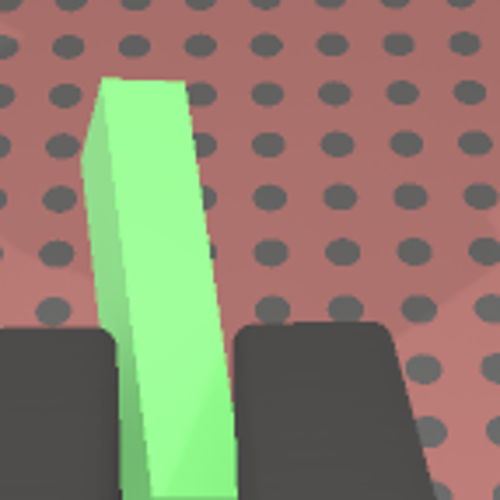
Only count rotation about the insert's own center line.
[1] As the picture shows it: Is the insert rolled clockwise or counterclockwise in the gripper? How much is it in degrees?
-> Clockwise, 12°
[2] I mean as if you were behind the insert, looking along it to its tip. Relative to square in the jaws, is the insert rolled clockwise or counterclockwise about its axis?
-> Clockwise
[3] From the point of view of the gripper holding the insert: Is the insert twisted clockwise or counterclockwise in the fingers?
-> Clockwise
